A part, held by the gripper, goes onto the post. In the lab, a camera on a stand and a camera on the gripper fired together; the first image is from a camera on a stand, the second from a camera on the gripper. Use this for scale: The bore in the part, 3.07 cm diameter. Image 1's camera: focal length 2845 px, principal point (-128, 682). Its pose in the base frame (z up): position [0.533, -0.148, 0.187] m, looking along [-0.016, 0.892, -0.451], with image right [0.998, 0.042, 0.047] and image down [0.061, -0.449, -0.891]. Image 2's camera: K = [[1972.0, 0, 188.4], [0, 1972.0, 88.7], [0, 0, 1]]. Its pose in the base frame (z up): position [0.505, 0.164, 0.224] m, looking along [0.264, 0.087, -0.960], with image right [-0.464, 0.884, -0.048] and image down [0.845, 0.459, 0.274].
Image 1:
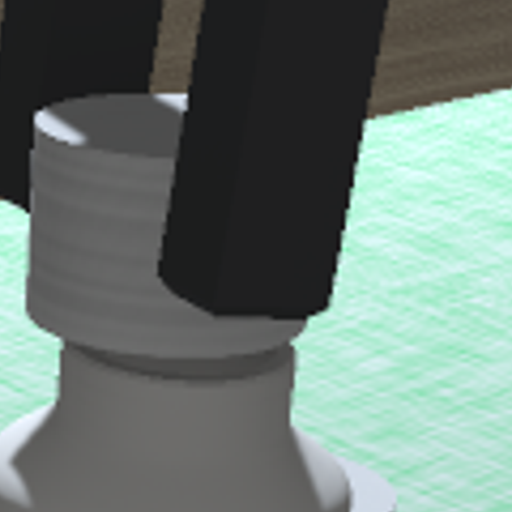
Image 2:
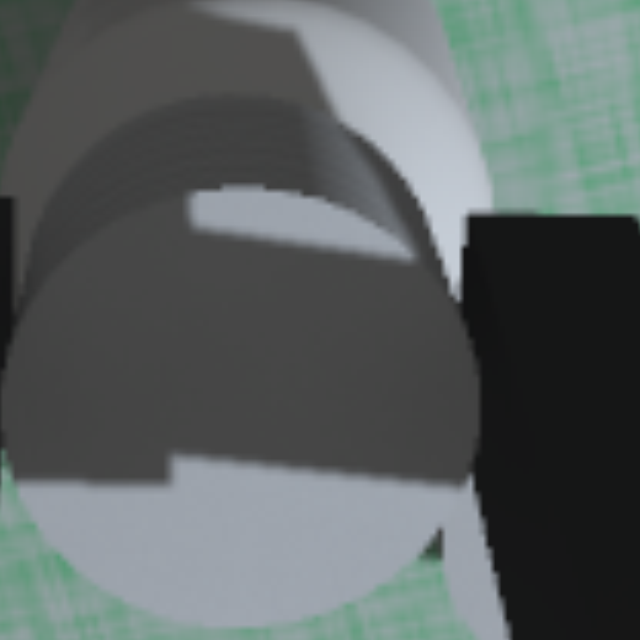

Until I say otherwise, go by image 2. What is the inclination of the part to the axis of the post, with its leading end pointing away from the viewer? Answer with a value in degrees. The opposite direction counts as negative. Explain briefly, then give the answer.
If it were straight, the part would be seen about 22° from end-on
It's seen about 22° from end-on
Its back end leans 22 - 22 = 0°
Answer: 0
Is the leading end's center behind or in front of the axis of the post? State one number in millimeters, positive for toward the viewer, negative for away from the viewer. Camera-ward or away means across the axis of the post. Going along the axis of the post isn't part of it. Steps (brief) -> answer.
Image 2: leading end at (232, 291), post at (239, 306)
Image 1: leading end at (165, 316), post at (179, 340)
Let g be the gap along the axis, d the offset away from image 2's camera, and s the offset to the right in image 2
s ≈ -0.7 mm
In image 2 it looks -1.2 mm out along the axis: 0.38 g + 0.93 d + 0.01 s = -1.2
In image 1 it looks 2.8 mm out along the axis: 0.94 g + 0.17 d + 0.29 s = 2.8
Solving: g = 3.7 mm, d = -2.8 mm
Answer: 2.8
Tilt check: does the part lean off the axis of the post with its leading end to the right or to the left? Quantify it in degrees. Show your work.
Leading end at (232, 291)
20 mm back along its center line: (239, 392)
If it were straight, that would be at (225, 391)
The difference has a component of 13.9 px to the right
At about 13.48 px/mm, that's 13.9 / 13.48 = 1.0 mm
Its back end leans asin(1.0 / 20) = 3° that way, so its leading end points to the left
Answer: Left, 3°
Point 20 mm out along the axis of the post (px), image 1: (195, 185)
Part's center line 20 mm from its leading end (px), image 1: (176, 157)
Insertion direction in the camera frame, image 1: [-0.05, 0.89, 0.45]
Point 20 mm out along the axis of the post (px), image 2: (233, 406)
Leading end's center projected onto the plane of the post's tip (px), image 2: (233, 275)
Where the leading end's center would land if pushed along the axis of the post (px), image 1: (162, 344)
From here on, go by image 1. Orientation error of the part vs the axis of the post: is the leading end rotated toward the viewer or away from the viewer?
Toward
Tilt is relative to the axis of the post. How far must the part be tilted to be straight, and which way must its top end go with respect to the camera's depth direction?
3 degrees, top end toward the camera
